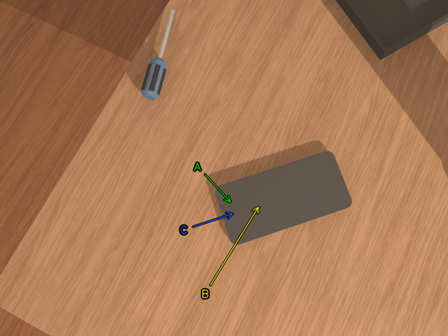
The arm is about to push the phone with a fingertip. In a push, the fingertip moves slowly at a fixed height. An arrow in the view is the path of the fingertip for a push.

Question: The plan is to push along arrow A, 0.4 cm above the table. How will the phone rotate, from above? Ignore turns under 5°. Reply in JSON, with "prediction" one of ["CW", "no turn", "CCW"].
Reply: {"prediction": "CCW"}
